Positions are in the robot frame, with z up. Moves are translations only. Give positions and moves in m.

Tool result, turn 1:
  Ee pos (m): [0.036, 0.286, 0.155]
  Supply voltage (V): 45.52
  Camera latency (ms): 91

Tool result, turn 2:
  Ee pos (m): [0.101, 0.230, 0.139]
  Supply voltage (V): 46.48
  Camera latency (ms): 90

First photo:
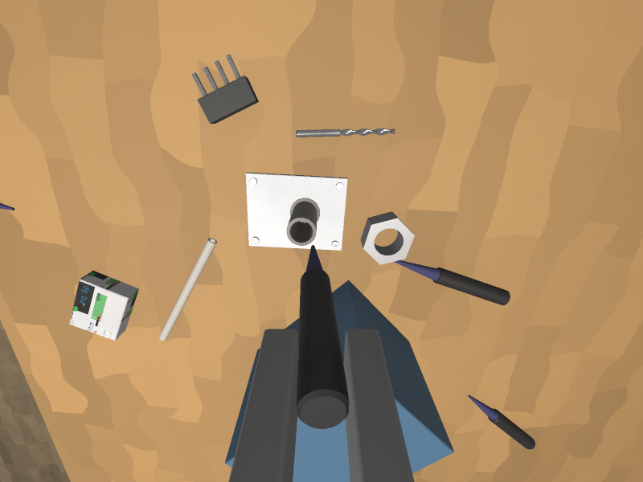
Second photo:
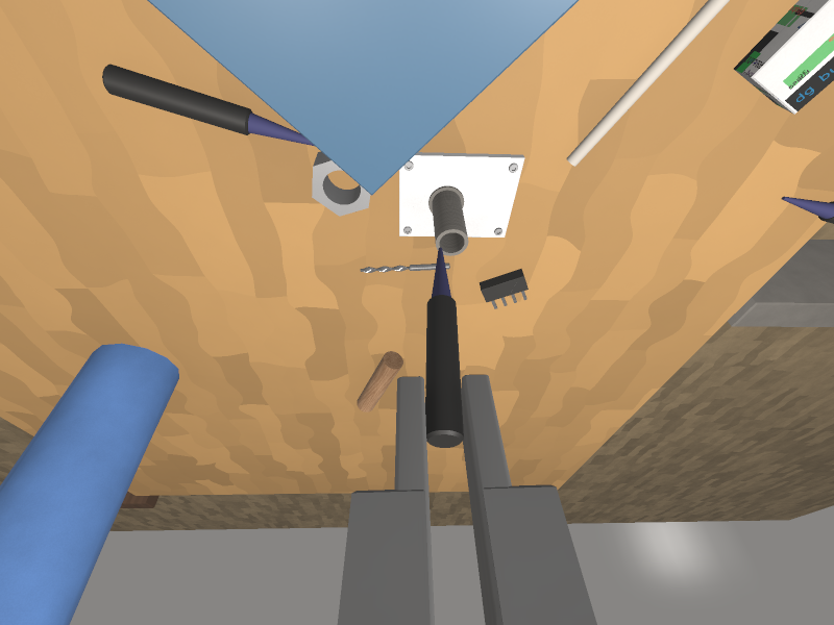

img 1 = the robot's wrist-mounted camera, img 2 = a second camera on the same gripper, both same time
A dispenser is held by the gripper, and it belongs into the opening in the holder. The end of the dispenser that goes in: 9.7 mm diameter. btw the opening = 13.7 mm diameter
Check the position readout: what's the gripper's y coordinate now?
0.230

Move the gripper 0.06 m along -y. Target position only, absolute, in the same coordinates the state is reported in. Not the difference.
[0.101, 0.170, 0.139]
